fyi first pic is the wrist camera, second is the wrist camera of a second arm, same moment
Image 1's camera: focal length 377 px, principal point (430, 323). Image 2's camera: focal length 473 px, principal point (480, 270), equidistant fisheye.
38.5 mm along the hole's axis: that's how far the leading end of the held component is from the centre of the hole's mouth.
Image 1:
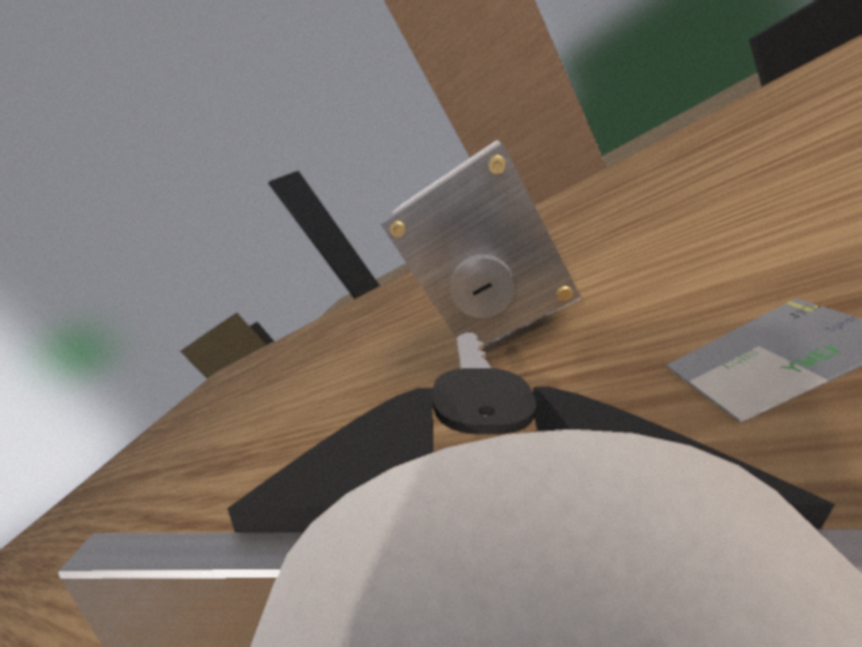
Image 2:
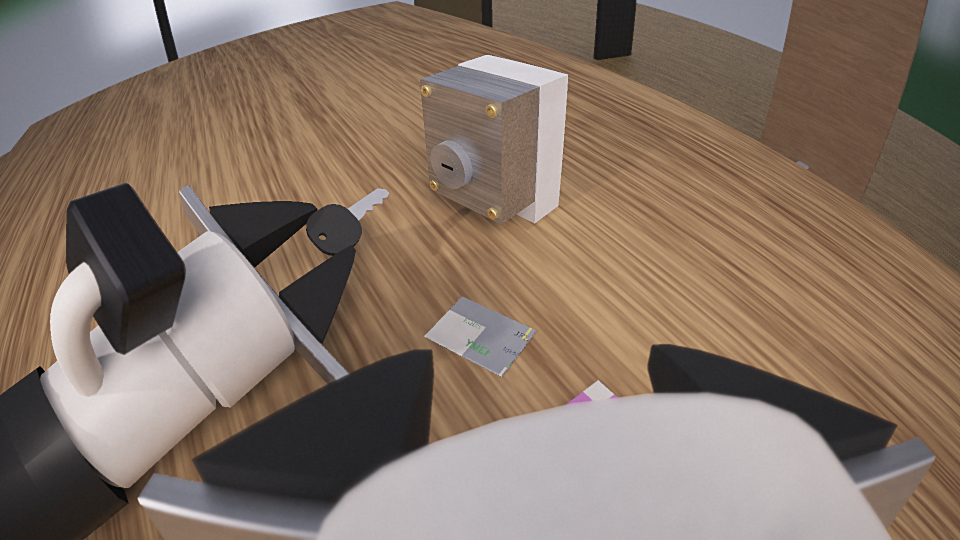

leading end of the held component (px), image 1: (469, 335)
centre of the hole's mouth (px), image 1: (482, 289)
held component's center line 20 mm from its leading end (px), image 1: (475, 364)
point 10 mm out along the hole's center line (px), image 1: (482, 297)
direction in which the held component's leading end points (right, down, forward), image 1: [0.00, -0.40, 0.92]
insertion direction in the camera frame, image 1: [0.10, -0.43, 0.90]
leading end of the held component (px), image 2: (387, 192)
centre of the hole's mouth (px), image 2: (447, 166)
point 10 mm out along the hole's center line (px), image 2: (434, 173)
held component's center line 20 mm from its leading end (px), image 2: (359, 211)
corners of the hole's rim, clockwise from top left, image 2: (441, 162), (452, 167), (453, 171), (441, 166)
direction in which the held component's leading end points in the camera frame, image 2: [0.59, -0.57, 0.57]
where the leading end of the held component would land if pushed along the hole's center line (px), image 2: (439, 163)
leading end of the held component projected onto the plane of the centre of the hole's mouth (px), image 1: (470, 295)
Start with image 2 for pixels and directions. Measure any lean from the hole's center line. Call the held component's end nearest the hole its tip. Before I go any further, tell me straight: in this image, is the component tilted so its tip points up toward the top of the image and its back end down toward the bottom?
Yes
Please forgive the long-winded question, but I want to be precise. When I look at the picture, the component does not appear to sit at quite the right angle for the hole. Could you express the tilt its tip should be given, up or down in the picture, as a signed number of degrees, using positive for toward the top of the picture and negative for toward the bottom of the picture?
-4.6°
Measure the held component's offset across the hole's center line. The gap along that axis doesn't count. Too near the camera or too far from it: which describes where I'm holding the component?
Too far from it.
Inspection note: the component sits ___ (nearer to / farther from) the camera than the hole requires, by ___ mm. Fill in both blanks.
Farther from, 5 mm
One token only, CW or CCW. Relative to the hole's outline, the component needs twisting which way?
CCW
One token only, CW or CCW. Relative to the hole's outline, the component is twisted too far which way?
CW
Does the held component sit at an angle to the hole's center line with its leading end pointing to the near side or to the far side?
far side
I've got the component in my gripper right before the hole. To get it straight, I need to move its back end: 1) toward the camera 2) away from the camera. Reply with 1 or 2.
2
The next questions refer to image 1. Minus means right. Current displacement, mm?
5 mm
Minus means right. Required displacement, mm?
-5 mm
